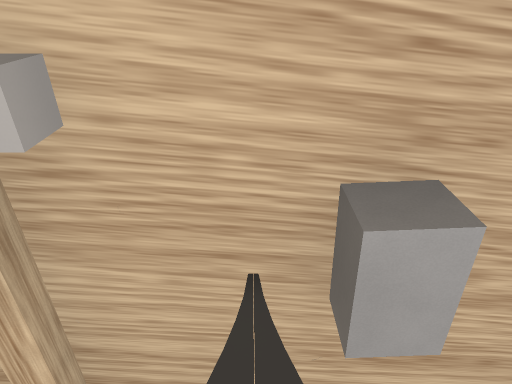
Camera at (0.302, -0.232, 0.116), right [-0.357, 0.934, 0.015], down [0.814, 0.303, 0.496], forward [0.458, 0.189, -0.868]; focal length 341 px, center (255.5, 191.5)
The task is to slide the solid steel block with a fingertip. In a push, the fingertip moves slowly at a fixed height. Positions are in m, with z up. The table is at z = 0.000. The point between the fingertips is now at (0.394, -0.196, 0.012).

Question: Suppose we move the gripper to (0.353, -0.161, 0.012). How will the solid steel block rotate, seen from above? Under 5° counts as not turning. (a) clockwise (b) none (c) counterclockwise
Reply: a

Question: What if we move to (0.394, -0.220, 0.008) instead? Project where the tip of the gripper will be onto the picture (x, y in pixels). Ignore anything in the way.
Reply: (198, 254)
